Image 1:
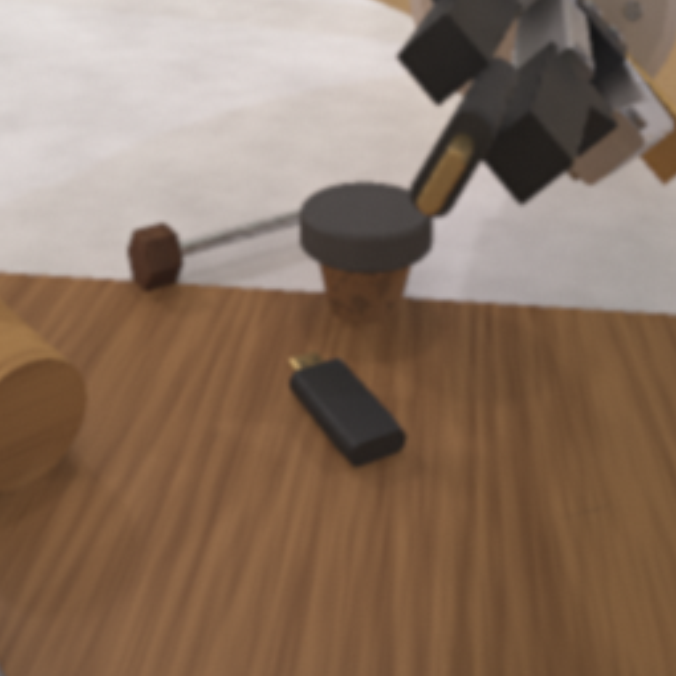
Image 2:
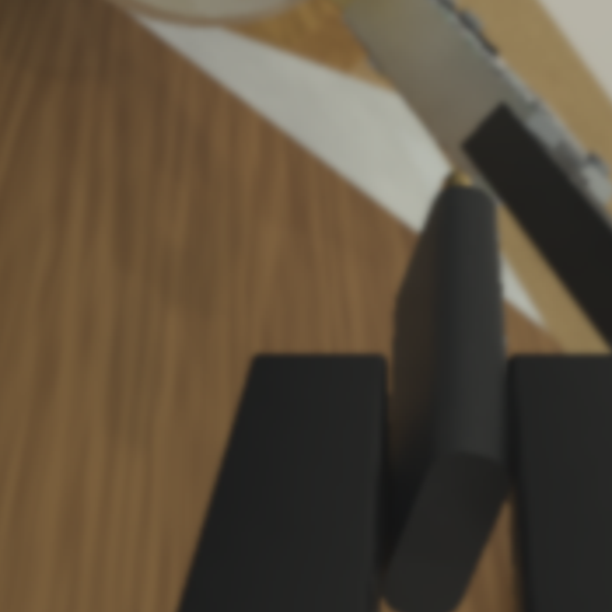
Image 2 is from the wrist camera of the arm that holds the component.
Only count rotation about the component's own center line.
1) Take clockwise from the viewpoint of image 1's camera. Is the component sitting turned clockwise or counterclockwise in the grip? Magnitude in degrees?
counterclockwise, 19°
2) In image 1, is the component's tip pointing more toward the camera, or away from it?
toward
